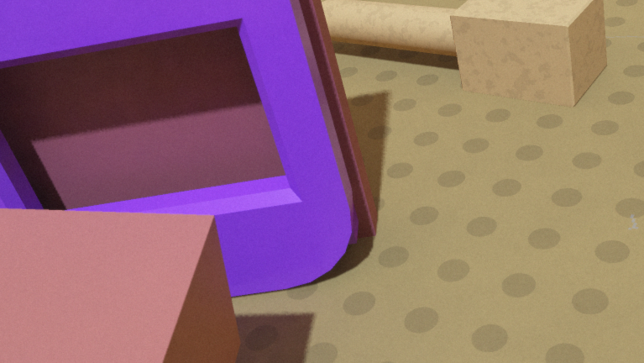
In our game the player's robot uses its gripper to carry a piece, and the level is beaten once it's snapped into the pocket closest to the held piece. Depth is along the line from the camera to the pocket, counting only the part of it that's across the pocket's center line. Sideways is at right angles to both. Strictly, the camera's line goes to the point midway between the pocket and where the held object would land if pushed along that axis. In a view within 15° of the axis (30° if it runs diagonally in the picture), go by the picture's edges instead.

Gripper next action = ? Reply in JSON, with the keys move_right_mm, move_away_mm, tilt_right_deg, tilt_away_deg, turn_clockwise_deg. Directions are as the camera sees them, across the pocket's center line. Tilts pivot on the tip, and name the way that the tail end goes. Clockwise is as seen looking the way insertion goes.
{"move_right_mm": -3.7, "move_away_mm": -3.7, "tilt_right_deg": 0, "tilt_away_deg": -6, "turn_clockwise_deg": -11}

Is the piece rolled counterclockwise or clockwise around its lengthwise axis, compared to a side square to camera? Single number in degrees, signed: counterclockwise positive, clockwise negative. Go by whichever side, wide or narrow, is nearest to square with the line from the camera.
31
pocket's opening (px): (125, 141)
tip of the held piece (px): (79, 277)
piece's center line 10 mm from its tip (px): (51, 333)
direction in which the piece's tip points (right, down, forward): [0.05, -0.61, 0.79]
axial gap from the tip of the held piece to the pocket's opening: 28.9 mm
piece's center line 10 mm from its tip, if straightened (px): (53, 328)
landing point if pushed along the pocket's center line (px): (137, 165)
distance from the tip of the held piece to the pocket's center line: 5.2 mm
